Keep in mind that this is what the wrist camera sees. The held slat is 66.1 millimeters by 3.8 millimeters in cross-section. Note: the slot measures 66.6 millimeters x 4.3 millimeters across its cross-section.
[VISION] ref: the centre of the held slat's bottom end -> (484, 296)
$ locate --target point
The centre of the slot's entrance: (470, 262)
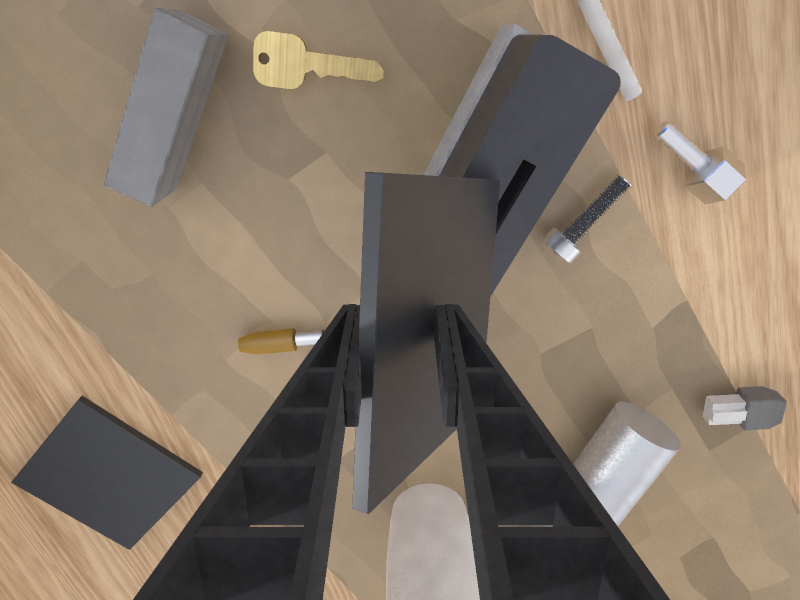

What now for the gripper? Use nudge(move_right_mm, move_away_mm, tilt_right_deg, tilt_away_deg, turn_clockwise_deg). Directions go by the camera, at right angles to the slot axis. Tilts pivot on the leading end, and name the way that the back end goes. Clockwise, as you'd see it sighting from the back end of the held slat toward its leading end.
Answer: nudge(-0.8, -7.2, 21, 22, 27)
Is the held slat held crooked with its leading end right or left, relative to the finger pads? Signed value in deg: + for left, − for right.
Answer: -26.7
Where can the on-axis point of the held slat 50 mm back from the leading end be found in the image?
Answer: (408, 332)
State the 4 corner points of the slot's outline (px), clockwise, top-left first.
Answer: (523, 159), (536, 166), (425, 352), (413, 347)
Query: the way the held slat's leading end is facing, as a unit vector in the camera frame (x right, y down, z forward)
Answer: [0.45, -0.16, 0.88]
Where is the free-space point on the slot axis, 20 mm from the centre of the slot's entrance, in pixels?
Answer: (479, 289)
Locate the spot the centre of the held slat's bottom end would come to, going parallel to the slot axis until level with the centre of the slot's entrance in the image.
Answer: (480, 282)
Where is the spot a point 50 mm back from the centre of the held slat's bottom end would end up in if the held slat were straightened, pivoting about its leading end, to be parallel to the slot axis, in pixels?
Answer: (514, 393)
